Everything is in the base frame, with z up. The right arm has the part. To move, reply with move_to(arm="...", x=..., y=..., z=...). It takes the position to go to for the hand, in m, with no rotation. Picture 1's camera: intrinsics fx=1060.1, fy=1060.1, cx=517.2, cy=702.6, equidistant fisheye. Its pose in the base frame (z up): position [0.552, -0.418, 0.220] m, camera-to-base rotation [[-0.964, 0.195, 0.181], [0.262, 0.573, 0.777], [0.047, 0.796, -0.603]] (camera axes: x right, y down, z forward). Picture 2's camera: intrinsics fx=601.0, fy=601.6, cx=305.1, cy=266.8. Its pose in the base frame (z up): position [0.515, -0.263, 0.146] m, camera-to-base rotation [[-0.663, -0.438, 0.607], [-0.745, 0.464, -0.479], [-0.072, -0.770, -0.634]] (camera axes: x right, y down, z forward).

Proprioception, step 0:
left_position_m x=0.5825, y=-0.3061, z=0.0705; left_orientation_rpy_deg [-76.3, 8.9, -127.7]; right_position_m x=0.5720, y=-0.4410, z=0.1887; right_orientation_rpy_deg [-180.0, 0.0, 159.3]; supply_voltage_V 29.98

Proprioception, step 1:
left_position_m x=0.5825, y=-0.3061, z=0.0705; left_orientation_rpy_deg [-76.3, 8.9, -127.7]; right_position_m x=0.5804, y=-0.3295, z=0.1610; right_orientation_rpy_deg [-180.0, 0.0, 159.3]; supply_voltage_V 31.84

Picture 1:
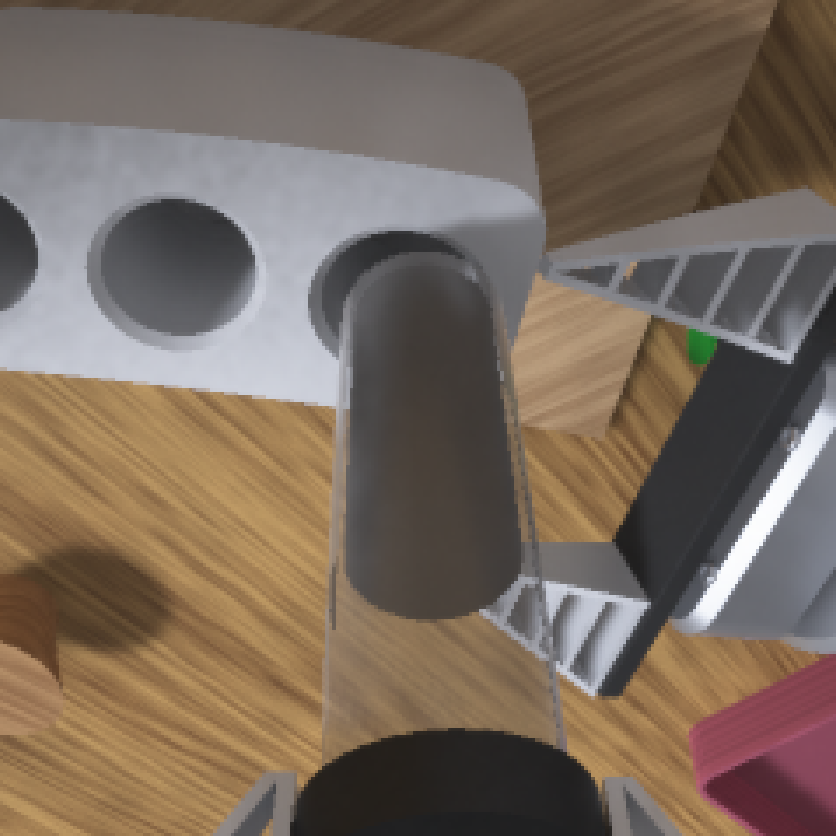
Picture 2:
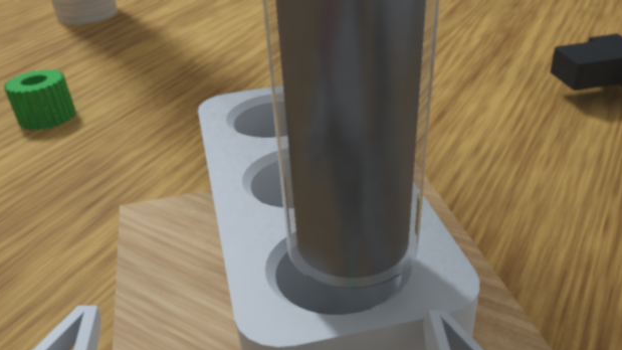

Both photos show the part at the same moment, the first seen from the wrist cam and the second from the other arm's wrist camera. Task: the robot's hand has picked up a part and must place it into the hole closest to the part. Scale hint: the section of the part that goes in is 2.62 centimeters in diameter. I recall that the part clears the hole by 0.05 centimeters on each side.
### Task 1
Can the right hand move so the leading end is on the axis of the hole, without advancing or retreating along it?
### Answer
move_to(arm="right", x=0.5847, y=-0.3291, z=0.1610)
